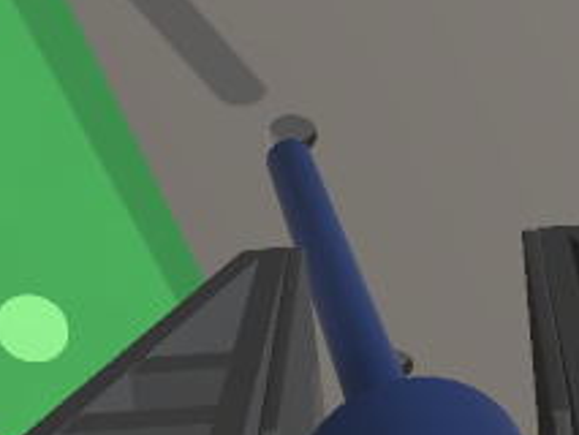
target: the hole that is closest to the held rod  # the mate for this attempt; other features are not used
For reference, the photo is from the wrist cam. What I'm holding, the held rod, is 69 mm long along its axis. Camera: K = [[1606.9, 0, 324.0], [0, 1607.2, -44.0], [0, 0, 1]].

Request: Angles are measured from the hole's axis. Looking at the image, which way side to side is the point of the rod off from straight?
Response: Left
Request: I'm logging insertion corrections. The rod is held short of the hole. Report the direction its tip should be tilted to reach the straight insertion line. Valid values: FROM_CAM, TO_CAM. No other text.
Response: TO_CAM
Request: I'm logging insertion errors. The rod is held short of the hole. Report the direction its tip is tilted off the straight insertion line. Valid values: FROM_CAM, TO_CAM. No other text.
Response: FROM_CAM
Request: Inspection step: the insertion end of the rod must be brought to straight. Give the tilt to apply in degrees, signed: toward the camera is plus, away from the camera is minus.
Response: 20°
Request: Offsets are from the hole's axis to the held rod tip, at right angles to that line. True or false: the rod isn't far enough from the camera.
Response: True
